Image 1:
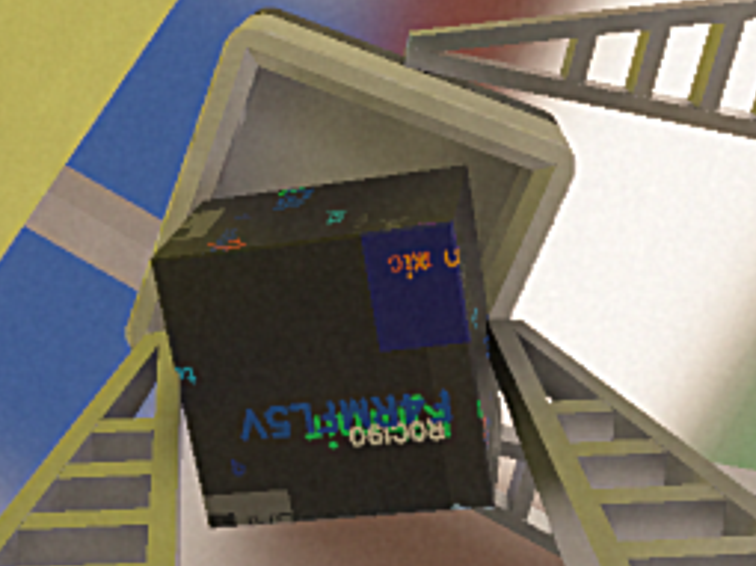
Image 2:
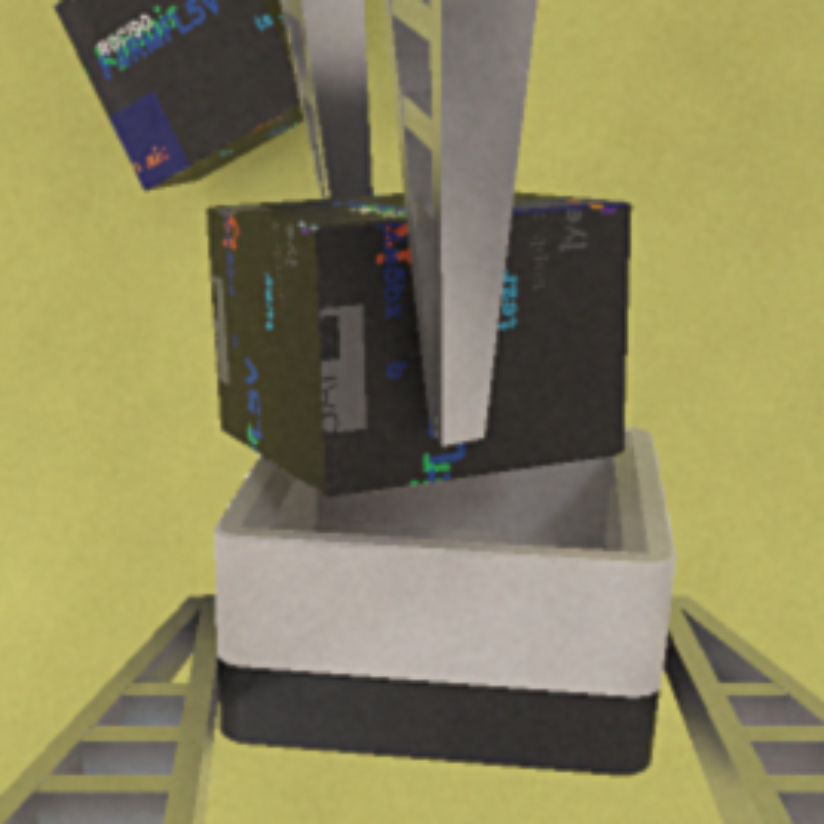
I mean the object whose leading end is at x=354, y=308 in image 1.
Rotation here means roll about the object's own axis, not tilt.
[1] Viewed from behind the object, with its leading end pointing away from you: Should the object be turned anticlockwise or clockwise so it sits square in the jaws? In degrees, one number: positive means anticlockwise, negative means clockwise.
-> -9

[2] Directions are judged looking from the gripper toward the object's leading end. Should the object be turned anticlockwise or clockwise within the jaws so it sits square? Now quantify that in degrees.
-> 9° clockwise

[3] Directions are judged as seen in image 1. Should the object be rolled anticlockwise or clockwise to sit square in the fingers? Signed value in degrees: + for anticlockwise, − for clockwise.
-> -9
